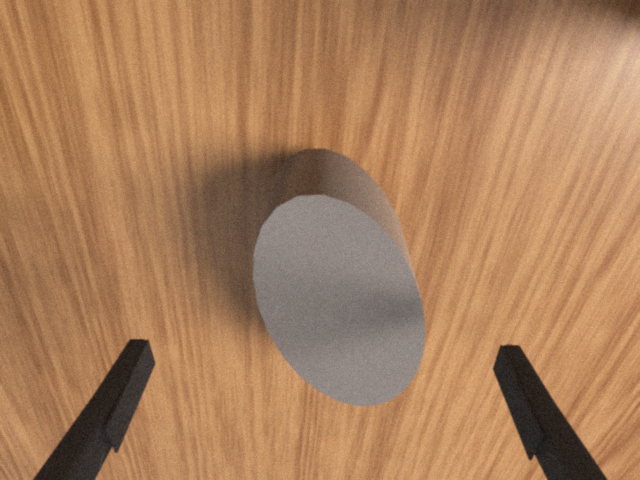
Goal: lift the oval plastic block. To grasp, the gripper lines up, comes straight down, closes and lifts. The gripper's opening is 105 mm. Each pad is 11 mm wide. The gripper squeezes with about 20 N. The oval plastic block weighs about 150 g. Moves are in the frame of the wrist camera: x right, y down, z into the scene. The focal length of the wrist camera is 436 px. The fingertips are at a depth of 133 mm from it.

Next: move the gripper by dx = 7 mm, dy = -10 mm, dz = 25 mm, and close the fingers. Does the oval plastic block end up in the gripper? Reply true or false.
true
